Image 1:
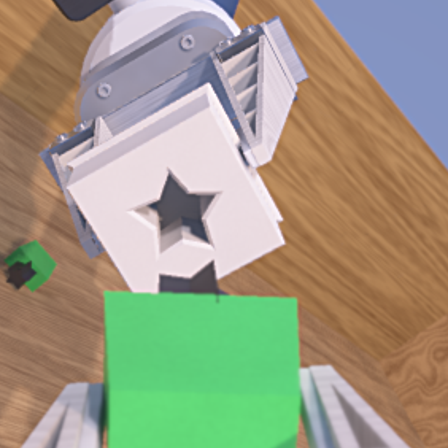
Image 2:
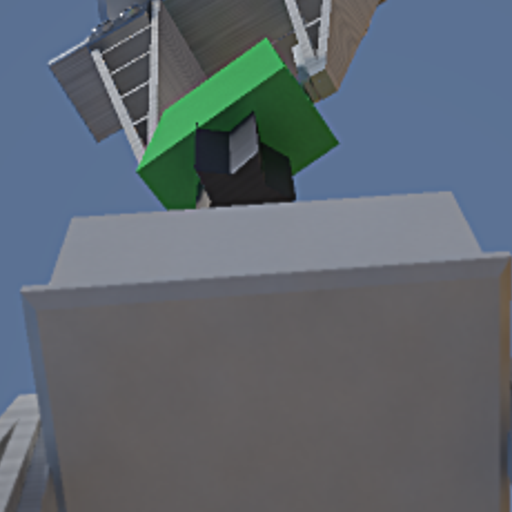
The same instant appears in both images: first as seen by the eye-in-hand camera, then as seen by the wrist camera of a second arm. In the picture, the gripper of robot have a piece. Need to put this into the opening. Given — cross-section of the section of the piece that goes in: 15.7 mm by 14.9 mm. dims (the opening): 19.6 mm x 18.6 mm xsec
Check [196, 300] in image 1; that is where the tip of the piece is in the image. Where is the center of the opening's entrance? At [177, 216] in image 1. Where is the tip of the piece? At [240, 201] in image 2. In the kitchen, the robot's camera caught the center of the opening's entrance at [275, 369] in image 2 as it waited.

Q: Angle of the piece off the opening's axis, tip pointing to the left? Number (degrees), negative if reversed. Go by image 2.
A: -1
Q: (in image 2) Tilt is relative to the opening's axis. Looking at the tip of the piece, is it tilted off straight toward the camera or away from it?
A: Away
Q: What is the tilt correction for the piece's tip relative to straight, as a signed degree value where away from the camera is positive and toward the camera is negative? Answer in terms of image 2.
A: -2°
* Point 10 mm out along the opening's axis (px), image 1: [177, 228]
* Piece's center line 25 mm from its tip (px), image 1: [199, 352]
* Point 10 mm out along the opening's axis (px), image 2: [272, 332]
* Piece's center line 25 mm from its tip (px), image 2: [237, 149]
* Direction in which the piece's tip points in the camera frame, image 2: [0.08, 0.44, -0.89]
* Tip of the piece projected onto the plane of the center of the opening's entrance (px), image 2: [244, 372]
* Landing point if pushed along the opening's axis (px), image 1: [189, 210]
